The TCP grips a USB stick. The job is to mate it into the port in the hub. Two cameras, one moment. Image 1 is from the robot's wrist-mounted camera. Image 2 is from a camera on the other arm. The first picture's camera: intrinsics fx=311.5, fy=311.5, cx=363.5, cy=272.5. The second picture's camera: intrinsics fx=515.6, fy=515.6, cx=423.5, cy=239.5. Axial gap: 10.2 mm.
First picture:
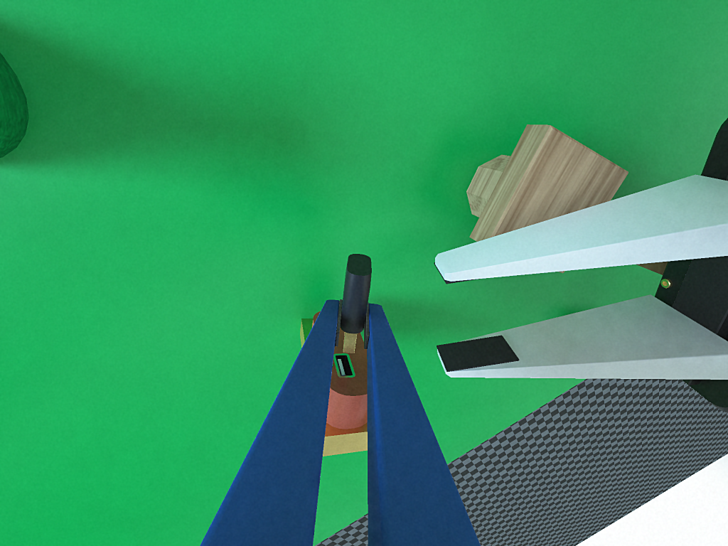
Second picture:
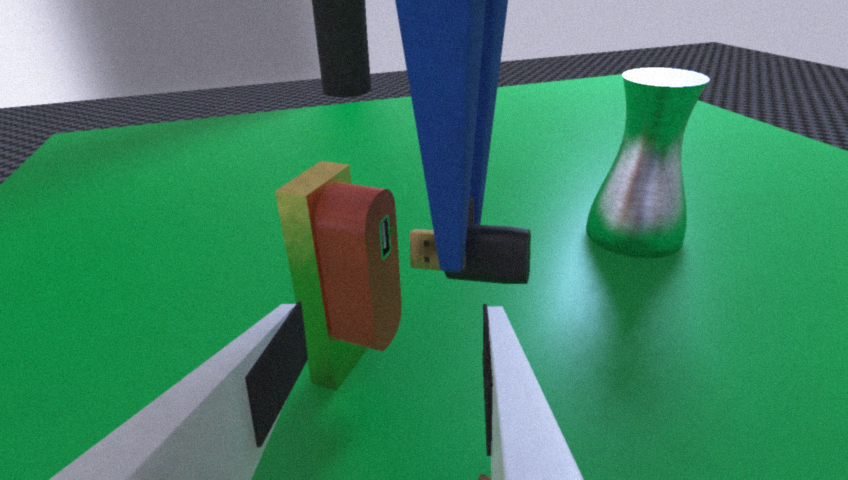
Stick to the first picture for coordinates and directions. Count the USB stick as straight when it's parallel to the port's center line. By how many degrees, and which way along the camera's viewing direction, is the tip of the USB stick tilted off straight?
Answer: 6° away from the camera

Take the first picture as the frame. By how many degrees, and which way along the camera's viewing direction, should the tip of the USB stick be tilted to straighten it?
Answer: 6° toward the camera

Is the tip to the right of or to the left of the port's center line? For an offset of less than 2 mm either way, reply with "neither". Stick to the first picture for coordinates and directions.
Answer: neither

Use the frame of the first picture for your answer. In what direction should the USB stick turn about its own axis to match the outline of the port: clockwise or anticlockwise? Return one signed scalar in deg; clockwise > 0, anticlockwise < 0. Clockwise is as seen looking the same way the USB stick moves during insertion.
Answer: -14

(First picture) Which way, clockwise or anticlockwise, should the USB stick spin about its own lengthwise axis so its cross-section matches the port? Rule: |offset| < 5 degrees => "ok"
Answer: anticlockwise

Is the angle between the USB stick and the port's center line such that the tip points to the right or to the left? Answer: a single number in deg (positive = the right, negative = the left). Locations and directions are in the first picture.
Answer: 2

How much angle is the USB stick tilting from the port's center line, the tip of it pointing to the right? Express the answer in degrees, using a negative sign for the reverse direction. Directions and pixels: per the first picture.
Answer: 2

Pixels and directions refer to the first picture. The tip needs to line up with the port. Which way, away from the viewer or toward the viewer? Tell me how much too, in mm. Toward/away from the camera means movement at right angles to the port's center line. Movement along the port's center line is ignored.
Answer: 1.8 mm toward

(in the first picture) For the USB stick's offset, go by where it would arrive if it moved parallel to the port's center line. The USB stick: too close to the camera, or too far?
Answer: Too far

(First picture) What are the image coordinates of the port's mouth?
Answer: [343, 365]

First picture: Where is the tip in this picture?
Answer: [349, 343]

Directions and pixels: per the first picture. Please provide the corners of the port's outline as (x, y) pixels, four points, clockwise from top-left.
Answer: [335, 355], [346, 355], [352, 375], [340, 376]

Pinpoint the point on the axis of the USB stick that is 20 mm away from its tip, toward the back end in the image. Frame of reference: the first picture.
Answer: [354, 303]

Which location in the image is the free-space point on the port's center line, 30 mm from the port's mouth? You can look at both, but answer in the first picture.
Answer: [354, 303]

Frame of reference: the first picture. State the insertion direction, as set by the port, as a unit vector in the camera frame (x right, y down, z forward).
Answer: [-0.16, 0.90, 0.40]

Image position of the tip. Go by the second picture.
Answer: [412, 248]

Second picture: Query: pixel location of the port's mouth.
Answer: [385, 237]

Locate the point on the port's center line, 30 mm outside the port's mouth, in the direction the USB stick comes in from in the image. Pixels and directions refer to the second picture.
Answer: [472, 253]

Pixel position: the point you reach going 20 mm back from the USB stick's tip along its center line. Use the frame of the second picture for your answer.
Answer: [472, 252]

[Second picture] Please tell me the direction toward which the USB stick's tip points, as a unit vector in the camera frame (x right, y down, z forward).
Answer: [-0.94, -0.06, 0.33]

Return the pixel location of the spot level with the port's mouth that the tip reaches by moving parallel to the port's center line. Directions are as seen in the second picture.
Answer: [383, 243]

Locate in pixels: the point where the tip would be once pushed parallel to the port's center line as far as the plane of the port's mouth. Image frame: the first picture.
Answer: [345, 362]
